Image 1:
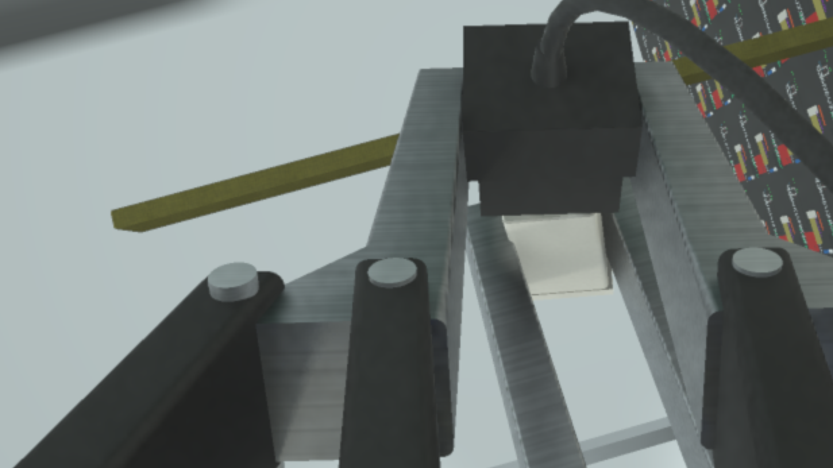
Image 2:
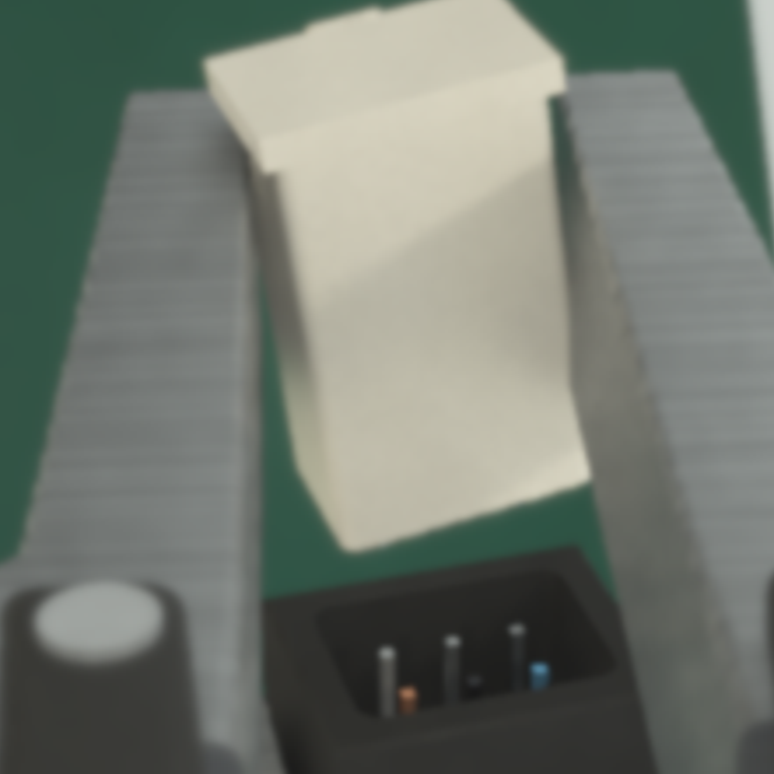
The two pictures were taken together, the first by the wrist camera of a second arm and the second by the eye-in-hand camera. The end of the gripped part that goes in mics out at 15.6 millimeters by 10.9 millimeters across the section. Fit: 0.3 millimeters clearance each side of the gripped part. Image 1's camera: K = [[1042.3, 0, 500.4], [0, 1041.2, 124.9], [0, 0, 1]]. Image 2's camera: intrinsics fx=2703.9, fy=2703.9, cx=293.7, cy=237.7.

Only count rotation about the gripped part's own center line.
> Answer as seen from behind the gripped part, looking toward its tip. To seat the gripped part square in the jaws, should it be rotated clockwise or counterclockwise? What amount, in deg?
15.7 degrees clockwise
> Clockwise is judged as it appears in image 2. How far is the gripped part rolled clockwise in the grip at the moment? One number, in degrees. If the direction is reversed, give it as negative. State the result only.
-15.7
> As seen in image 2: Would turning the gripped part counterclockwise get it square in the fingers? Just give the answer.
no
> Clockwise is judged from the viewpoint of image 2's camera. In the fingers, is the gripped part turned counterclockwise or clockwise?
counterclockwise
